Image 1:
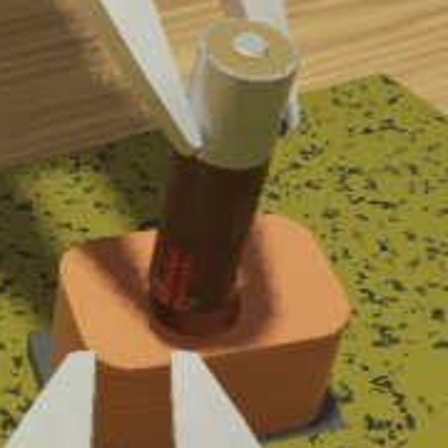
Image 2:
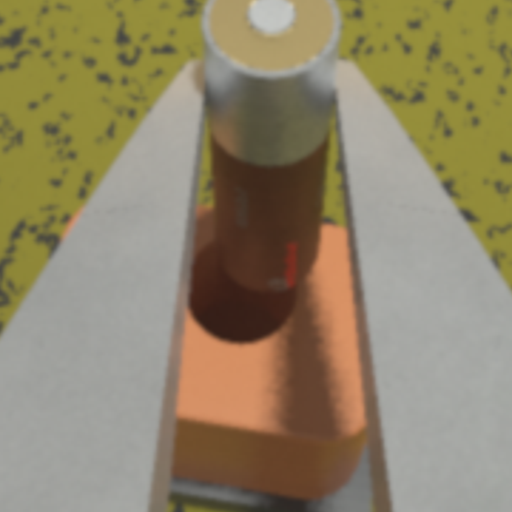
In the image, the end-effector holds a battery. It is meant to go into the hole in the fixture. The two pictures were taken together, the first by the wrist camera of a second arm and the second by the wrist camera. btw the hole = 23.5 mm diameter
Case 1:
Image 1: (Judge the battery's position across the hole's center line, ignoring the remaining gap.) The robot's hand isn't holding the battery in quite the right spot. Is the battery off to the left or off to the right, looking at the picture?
It's off to the left.

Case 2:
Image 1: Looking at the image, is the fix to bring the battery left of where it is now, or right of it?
The fix is to bring it right.

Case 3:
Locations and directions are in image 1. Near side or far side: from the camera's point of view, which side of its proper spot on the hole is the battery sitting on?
Near side

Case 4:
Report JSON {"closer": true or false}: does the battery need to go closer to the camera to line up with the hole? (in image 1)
{"closer": false}

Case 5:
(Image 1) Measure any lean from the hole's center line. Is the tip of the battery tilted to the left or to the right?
The tip is tilted to the left.

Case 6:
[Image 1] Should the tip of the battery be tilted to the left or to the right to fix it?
The tip should be tilted to the right.

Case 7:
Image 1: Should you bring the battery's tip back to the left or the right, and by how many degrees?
The right, 2°
